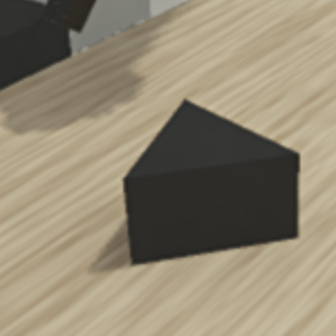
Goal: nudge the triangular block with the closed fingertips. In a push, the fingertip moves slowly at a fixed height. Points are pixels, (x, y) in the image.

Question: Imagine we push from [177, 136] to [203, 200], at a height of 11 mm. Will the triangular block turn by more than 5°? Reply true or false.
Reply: false
